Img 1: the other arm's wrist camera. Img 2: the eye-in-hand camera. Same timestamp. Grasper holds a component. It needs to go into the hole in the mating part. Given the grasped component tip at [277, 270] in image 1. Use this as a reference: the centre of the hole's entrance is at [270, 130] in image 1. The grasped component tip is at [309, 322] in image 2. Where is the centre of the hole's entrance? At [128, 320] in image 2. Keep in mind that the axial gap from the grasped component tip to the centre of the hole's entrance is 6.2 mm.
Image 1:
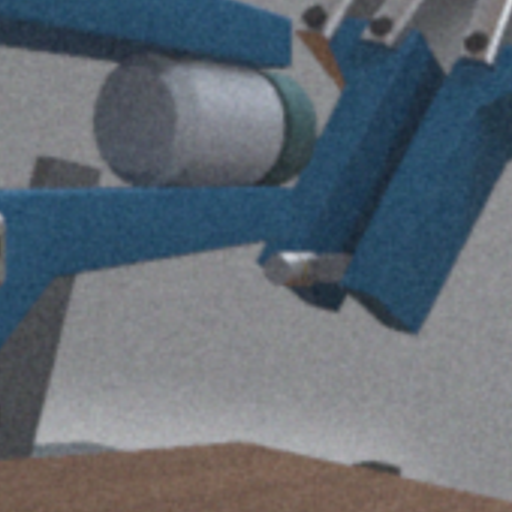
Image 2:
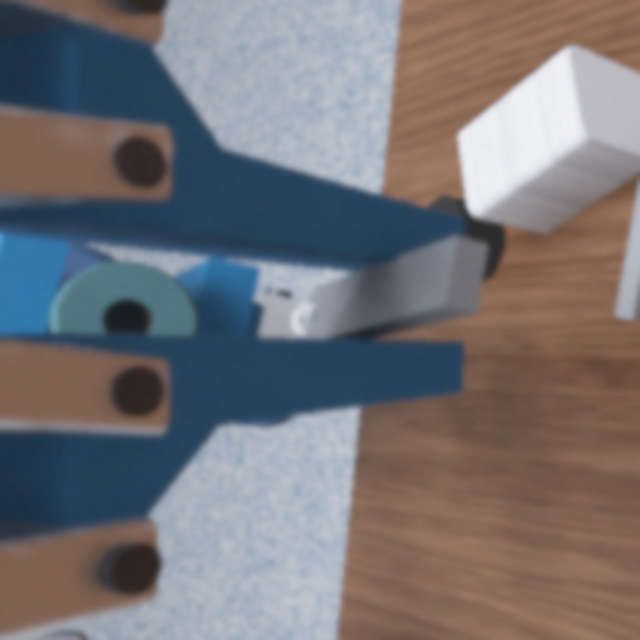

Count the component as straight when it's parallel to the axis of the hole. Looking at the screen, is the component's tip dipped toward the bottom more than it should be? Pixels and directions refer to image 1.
No
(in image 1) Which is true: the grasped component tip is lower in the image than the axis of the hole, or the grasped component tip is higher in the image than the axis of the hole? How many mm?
20 mm lower
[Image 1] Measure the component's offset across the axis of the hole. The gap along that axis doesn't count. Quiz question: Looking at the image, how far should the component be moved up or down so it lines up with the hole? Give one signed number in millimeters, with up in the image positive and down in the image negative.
+20 mm
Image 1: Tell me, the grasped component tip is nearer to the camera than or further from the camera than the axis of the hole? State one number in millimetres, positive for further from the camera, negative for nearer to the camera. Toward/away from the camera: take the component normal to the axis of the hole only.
4
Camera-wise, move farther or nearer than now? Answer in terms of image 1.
Nearer
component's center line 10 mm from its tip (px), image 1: [315, 268]
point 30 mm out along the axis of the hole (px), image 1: [388, 138]
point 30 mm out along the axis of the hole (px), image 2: [167, 305]
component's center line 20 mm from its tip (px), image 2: [365, 305]
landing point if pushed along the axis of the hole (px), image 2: [297, 324]
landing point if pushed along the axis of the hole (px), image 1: [248, 273]
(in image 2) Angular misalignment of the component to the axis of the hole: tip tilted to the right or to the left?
left
